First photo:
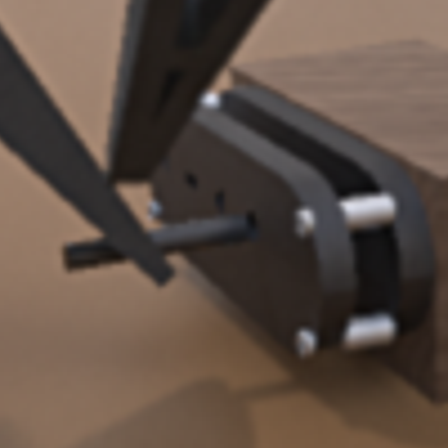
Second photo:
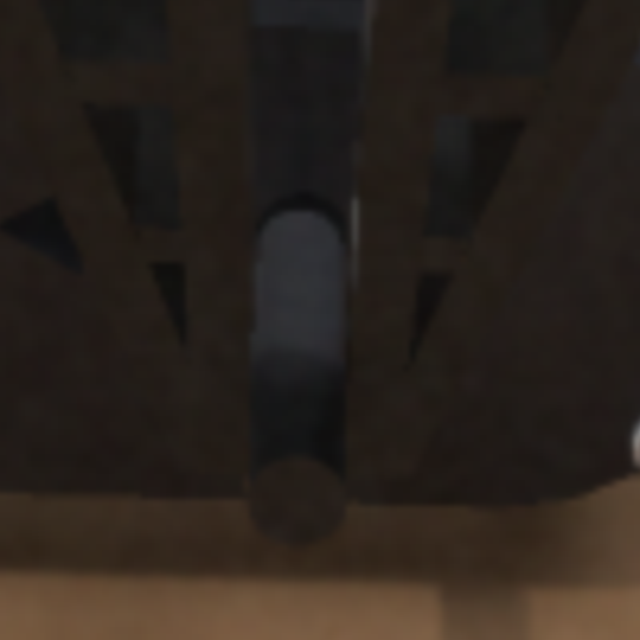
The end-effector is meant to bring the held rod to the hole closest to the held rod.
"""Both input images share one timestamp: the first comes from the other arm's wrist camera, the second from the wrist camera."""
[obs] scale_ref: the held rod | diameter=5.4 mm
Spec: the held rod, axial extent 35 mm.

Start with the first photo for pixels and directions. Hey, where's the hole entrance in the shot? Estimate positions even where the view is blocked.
(252, 226)

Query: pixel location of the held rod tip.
(243, 228)

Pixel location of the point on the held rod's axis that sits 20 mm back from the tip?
(142, 245)

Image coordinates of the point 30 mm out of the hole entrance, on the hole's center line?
(100, 251)

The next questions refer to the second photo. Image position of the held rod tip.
(299, 249)

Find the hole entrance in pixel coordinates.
(302, 236)

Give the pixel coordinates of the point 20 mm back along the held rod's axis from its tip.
(298, 382)

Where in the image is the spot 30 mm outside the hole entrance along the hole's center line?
(297, 444)

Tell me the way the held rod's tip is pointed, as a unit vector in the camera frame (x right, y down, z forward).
[-0.02, -0.53, 0.85]

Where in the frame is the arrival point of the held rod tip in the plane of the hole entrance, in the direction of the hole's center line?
(300, 238)

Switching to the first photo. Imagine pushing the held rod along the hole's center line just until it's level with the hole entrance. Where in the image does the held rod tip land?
(252, 226)
